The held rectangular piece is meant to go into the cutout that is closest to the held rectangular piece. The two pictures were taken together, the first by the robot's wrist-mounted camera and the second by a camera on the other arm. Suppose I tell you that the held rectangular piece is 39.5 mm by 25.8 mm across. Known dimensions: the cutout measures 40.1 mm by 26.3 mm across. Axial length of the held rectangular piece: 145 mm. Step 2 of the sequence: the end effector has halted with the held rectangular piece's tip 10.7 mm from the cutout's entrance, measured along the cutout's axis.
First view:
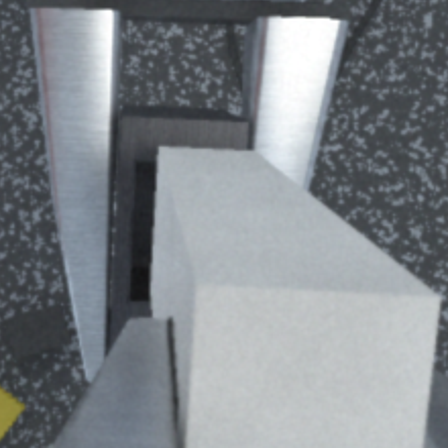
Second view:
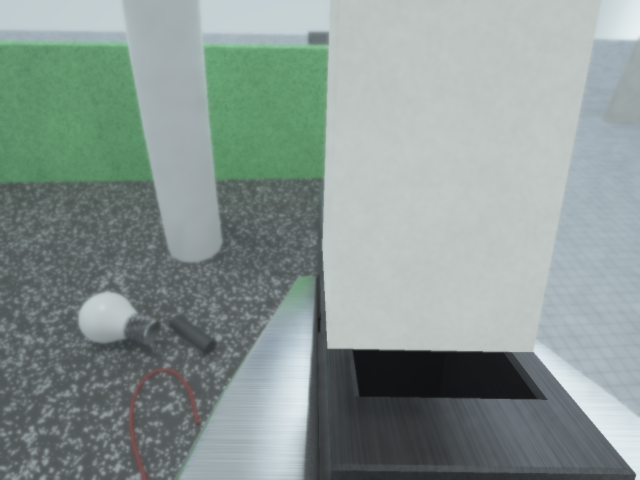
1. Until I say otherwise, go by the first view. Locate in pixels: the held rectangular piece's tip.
[202, 221]
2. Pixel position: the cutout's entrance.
[178, 235]
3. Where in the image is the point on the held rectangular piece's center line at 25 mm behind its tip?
[210, 240]
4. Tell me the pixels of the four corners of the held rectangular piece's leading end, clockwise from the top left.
[158, 146], [255, 151], [244, 294], [150, 289]
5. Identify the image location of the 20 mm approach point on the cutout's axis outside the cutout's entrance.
[182, 249]
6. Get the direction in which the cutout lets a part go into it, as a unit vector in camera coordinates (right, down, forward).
[0.04, -0.18, 0.98]
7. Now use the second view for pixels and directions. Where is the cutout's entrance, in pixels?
[418, 324]
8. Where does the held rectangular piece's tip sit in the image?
[400, 285]
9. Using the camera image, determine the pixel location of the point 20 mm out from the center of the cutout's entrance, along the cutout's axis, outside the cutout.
[429, 223]
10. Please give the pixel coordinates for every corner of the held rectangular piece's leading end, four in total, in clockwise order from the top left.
[322, 246], [443, 249], [533, 352], [327, 348]
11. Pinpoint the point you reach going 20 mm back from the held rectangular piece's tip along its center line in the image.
[411, 166]
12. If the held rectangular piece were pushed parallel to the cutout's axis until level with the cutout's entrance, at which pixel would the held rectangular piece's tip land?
[395, 341]
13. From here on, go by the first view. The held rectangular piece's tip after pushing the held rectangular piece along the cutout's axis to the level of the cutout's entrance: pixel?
[199, 215]
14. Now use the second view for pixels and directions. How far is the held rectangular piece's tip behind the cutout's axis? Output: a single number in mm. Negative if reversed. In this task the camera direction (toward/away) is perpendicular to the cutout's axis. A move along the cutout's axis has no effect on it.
-7
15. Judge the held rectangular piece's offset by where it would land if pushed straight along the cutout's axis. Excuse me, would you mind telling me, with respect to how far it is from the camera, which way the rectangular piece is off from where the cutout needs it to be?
Too near the camera
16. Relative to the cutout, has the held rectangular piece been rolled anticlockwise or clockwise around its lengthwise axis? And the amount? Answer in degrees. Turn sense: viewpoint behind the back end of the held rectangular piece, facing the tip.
0 degrees
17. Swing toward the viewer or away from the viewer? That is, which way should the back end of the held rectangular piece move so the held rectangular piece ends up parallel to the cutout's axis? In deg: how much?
1 degree toward
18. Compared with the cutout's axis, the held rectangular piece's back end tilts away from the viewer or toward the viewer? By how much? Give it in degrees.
1 degree away
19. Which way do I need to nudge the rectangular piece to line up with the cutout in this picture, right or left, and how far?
Right, 4 mm
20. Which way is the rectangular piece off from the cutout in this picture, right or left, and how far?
Left, 4 mm
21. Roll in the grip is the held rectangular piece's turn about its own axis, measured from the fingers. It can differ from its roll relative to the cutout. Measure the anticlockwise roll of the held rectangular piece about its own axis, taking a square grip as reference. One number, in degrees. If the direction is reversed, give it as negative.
0
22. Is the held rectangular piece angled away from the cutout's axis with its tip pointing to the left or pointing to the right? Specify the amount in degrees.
0 degrees
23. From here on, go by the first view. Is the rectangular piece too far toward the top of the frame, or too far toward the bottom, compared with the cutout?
Too far toward the top
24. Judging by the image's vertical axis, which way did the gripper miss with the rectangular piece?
Up
